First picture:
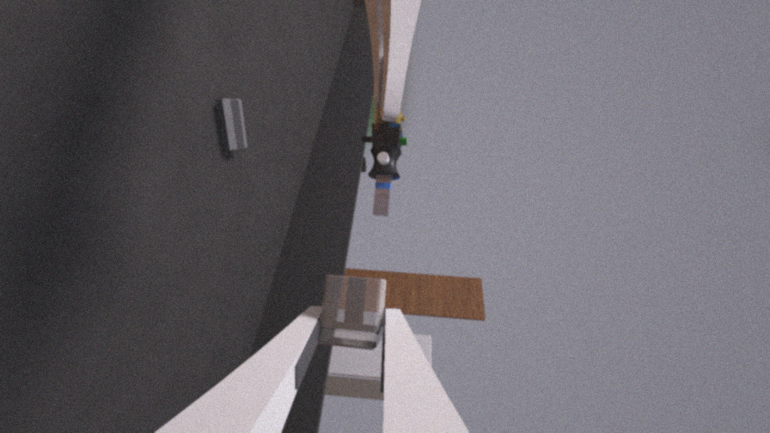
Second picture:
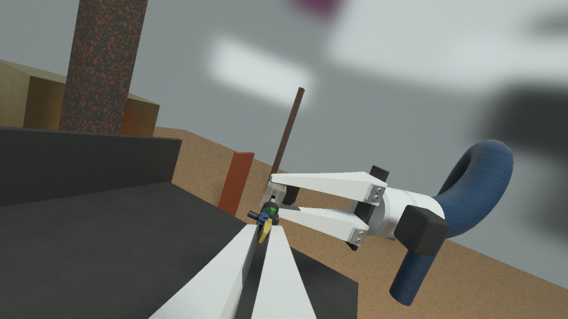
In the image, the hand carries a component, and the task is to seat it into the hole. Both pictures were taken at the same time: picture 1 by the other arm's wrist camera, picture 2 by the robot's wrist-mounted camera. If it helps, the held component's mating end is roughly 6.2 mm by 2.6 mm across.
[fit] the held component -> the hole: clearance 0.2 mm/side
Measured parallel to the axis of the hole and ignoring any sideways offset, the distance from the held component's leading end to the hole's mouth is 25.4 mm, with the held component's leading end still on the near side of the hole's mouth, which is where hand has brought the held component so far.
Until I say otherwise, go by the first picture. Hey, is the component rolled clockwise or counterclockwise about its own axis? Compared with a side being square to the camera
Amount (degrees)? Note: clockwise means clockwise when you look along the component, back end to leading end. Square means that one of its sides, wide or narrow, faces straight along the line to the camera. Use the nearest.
Can't tell exactly from this view: probably between 15° clockwise and 16° counterclockwise. A closer look or another angle would help.
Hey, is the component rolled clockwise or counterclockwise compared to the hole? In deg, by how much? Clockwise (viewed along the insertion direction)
Hard to tell from this view: somewhere between 10° clockwise and 21° counterclockwise. I'd look again from closer, or from another side.
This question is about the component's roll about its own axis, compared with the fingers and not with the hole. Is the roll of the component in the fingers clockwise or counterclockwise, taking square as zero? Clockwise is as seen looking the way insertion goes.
Clockwise
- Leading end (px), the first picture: (380, 215)
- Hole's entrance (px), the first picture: (357, 277)
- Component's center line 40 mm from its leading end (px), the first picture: (388, 127)
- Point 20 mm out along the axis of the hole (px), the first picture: (362, 227)
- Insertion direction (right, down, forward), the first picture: [-0.08, 0.97, -0.22]
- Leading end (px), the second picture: (271, 202)
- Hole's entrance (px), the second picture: (272, 199)
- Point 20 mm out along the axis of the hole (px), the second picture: (269, 208)
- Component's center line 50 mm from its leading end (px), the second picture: (263, 236)
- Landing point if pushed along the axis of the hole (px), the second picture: (274, 192)
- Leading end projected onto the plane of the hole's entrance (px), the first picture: (375, 278)
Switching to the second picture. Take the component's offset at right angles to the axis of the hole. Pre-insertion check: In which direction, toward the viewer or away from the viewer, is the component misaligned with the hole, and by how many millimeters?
Toward the viewer, 7 mm
